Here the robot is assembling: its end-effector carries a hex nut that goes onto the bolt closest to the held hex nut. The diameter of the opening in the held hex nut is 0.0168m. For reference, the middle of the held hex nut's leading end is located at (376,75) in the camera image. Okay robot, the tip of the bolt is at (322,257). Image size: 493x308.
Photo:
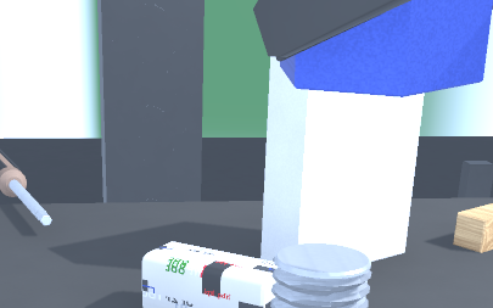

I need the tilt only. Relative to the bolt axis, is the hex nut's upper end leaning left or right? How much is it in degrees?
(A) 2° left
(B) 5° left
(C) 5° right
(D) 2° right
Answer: A
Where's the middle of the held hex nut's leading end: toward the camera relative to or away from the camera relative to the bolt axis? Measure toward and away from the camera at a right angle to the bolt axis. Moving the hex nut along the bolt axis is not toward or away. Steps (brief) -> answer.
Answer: Leading end at (376,75), bolt at (322,257)
Gap along the axis ≈ 28.4 mm
Pushed straight on, it lands at (357,264)
Its miss has a component of 4.9 px toward the camera
Scale that way ≈ 2.03 px/mm
Offset = 4.9 / 2.03 = 2.4 mm
So: Toward
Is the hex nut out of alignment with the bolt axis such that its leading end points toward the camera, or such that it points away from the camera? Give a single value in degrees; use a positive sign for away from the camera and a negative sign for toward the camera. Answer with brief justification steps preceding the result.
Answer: If it were straight, the hex nut would be seen about 83° from end-on
It's seen about 79° from end-on
Its upper end leans 83 - 79 = 4° toward the camera, so its leading end points away from the camera
So: 4
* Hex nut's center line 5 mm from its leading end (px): (379,38)
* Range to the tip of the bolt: 13.9 cm
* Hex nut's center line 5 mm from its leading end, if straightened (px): (380,37)
